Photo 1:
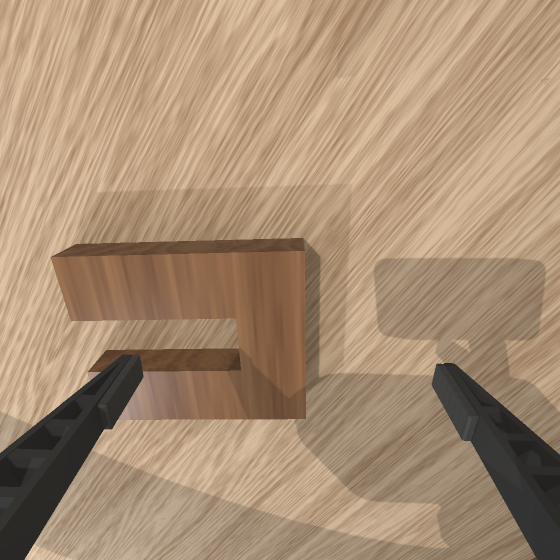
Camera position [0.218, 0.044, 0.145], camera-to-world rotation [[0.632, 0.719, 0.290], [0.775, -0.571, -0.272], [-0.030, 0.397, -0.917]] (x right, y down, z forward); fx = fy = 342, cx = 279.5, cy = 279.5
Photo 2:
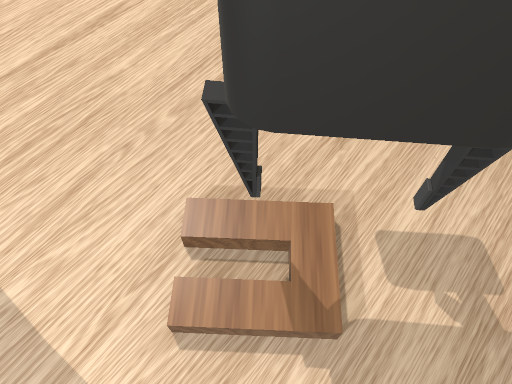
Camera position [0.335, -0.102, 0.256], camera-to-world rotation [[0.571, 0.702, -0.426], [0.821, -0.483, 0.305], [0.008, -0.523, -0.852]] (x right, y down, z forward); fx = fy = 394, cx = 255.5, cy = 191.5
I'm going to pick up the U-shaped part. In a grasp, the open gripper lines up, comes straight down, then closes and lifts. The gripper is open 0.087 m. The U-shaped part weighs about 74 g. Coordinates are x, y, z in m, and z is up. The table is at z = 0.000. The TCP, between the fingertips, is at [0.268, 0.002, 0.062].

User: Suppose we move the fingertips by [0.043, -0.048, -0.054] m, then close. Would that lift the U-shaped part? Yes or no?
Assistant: No
